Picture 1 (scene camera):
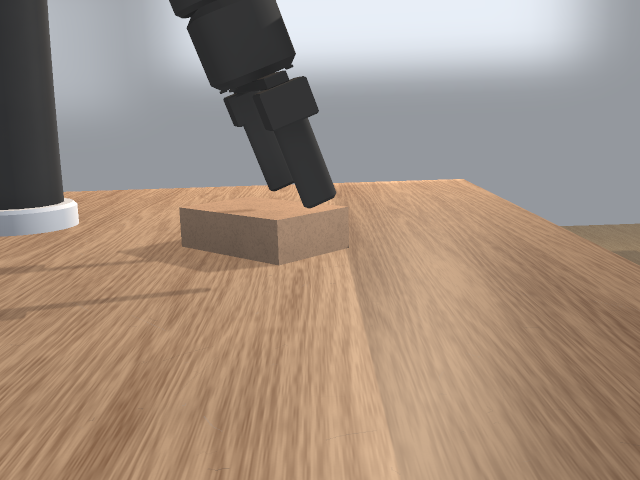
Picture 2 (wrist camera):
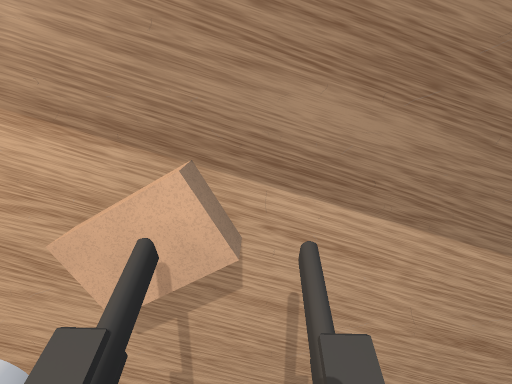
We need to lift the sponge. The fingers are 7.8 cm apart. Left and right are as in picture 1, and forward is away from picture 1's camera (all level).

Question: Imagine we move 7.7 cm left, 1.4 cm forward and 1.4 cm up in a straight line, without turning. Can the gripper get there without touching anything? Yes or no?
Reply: Yes
